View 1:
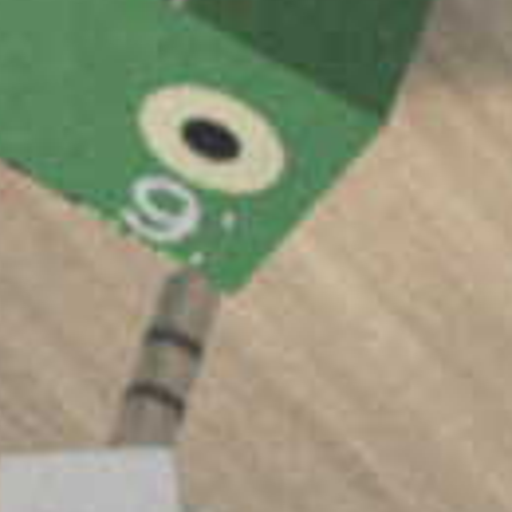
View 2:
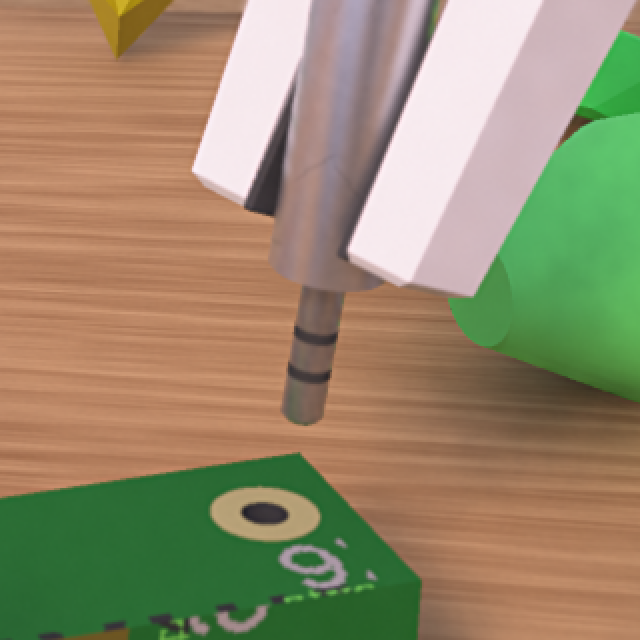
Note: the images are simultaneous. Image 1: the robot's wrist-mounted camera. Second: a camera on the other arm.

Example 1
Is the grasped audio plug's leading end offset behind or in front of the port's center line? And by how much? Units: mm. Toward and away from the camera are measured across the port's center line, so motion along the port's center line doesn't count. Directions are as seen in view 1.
behind, 0.8 mm

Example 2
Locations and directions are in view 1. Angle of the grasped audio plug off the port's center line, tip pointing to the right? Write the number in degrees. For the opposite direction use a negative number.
-5

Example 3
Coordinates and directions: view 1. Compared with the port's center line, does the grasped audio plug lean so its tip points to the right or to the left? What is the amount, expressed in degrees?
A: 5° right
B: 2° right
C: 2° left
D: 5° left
D

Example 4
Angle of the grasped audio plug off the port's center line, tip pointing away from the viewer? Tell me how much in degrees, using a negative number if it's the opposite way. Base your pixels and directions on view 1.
-3

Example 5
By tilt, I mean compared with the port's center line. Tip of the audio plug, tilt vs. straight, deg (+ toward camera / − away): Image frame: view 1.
3°
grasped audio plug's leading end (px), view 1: (194, 281)
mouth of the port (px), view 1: (211, 139)
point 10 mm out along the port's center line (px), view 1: (151, 269)
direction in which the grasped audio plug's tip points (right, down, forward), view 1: [0.31, -0.70, 0.64]
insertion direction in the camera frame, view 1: [0.38, -0.63, 0.68]
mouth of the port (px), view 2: (264, 513)
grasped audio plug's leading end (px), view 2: (300, 418)
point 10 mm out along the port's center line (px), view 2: (269, 408)
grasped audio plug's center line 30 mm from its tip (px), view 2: (360, 81)
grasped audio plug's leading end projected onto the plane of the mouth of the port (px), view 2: (295, 512)
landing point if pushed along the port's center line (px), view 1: (245, 165)

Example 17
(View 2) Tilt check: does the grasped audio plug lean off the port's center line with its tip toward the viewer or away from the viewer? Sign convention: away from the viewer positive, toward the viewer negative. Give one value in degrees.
0

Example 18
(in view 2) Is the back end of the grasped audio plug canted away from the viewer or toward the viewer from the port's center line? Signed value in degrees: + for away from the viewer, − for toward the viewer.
0
